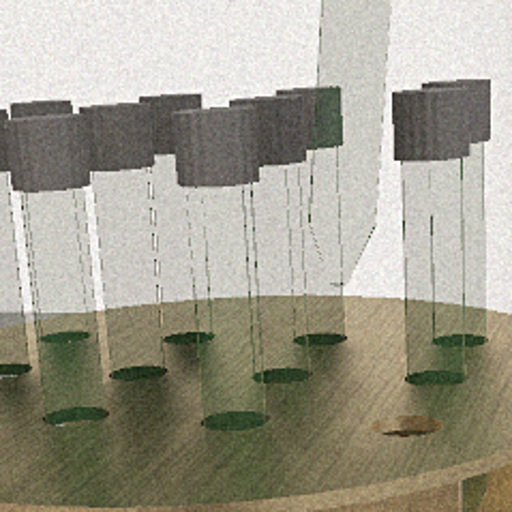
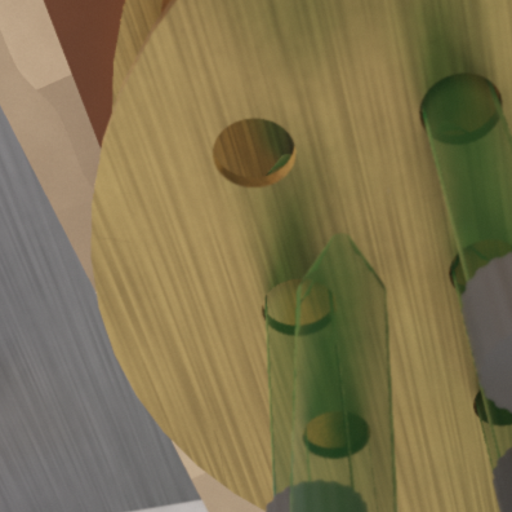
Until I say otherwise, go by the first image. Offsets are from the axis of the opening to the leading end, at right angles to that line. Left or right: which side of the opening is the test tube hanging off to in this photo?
left

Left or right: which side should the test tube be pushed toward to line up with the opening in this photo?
right

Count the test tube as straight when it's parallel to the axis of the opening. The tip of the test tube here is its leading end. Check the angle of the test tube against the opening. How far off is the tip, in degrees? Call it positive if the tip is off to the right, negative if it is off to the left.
-6°

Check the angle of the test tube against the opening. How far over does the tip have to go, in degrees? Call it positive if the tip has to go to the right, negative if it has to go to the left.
+6°

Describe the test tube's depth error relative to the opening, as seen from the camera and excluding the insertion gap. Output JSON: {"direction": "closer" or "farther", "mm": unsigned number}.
{"direction": "farther", "mm": 3}

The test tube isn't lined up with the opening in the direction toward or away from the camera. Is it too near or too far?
Too far

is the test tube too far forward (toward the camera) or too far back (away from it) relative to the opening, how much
too far back, 3 mm

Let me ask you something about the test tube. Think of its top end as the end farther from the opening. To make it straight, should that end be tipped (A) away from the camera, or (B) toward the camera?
B

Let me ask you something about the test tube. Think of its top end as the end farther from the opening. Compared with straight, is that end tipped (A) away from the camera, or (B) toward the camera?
A
